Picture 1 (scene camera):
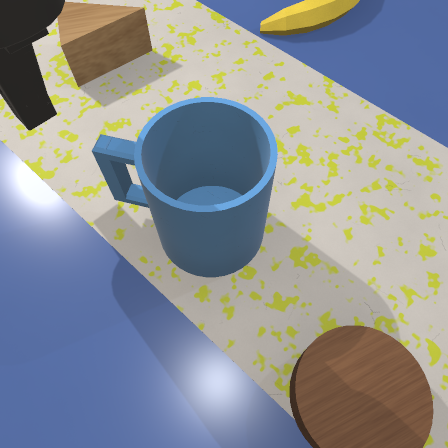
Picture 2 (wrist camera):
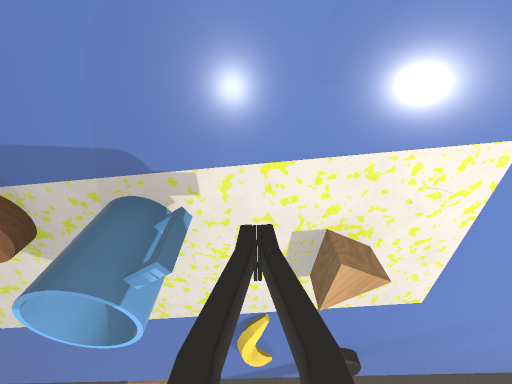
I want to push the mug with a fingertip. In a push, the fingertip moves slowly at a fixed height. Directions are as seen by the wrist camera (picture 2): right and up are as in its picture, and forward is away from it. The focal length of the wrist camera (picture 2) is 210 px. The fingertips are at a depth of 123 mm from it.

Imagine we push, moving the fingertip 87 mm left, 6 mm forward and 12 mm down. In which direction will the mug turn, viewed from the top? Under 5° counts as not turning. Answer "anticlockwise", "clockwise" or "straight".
anticlockwise

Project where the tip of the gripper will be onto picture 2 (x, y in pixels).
(115, 253)

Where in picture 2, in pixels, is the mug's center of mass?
(128, 255)

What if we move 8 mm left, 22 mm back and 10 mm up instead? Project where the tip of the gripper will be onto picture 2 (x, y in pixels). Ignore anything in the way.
(241, 224)

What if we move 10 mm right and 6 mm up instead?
(273, 227)

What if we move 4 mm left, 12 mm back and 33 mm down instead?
(249, 302)

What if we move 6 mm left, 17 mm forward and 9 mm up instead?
(247, 218)

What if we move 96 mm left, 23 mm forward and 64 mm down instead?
(118, 322)

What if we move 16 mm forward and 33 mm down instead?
(256, 281)

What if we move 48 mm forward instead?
(256, 224)

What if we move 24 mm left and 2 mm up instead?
(215, 232)
